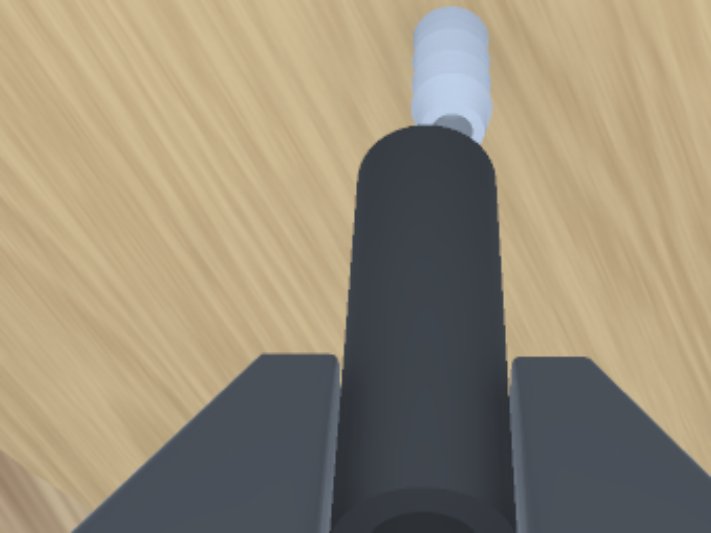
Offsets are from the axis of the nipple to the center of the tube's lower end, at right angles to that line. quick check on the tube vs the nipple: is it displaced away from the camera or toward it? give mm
away from the camera, 5.1 mm
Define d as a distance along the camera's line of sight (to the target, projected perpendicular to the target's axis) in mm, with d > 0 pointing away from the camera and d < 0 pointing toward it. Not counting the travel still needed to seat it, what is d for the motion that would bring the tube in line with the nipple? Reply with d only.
-5.1
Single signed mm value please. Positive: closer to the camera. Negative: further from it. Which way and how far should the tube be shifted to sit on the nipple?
5.1
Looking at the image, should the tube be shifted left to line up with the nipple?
No
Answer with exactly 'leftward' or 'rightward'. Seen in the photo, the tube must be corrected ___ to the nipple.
rightward
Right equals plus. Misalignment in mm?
-2.3 mm
